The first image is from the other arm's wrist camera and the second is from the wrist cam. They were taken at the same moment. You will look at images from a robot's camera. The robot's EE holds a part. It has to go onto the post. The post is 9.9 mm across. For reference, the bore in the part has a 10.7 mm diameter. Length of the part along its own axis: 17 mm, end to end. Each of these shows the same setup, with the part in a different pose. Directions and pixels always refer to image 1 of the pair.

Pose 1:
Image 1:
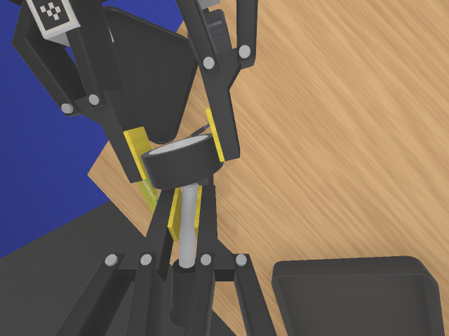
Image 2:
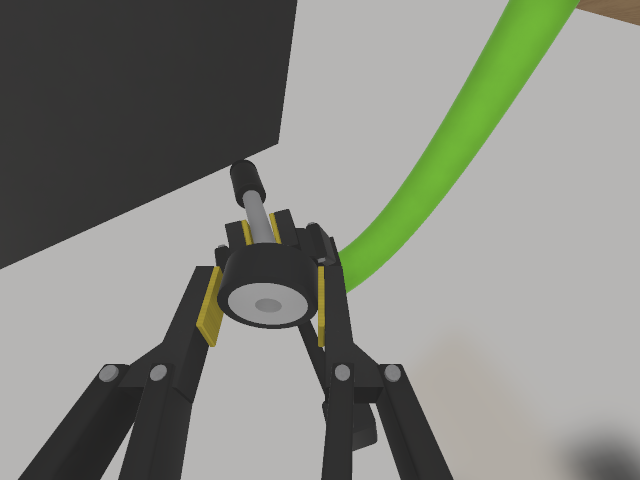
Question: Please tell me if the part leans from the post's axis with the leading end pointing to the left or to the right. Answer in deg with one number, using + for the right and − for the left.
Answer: 20.3

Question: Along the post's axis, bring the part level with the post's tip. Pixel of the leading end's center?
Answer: (188, 186)

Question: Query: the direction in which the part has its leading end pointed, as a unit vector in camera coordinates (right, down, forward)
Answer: [0.26, 0.92, 0.28]

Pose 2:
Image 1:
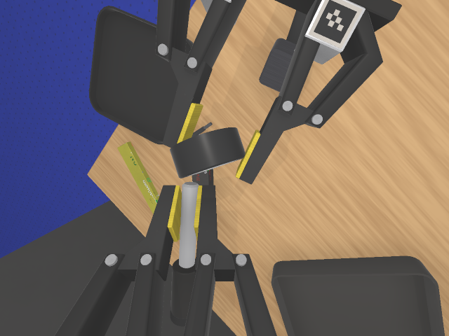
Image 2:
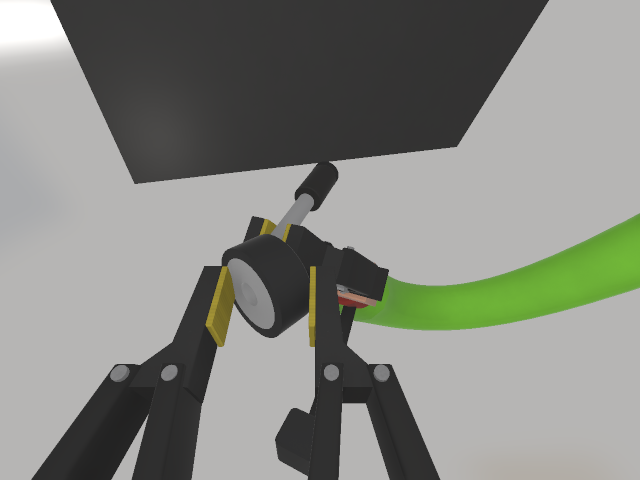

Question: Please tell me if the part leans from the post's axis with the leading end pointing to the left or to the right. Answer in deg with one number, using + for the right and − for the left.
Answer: 21.6

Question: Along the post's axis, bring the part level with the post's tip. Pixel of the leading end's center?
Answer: (212, 185)

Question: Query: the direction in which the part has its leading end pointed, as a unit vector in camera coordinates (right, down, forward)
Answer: [0.31, 0.95, 0.00]

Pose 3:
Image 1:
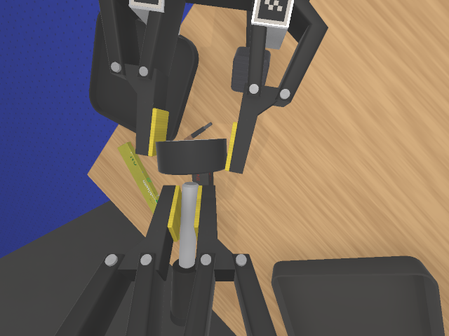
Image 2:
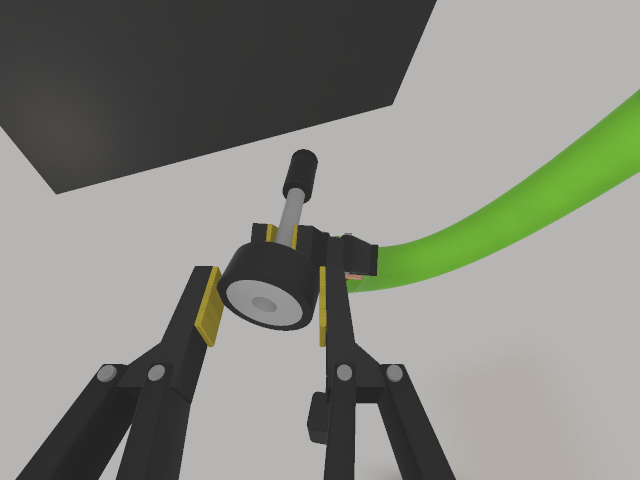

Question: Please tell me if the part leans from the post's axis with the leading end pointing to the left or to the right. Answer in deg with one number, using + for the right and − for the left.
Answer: 6.7

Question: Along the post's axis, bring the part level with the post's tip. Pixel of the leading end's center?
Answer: (193, 182)

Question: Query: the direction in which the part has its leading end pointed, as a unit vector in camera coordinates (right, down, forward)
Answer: [0.04, 0.99, 0.15]

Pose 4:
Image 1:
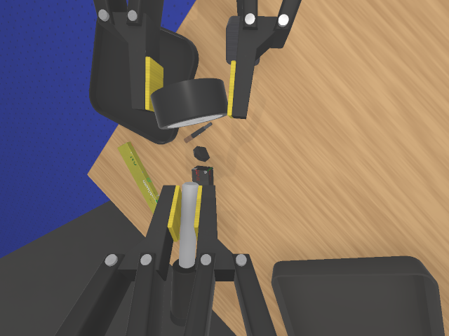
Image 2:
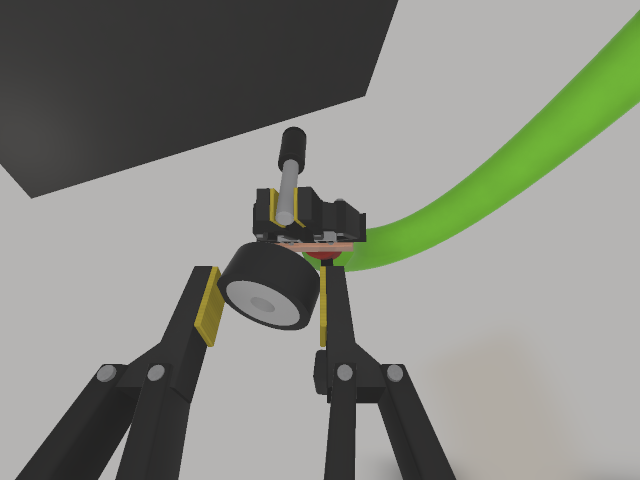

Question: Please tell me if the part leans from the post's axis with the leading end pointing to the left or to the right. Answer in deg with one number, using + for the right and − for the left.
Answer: 16.8

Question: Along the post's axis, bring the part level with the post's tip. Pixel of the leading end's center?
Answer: (192, 182)

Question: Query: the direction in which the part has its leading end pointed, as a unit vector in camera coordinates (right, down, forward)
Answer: [0.22, 0.96, 0.16]
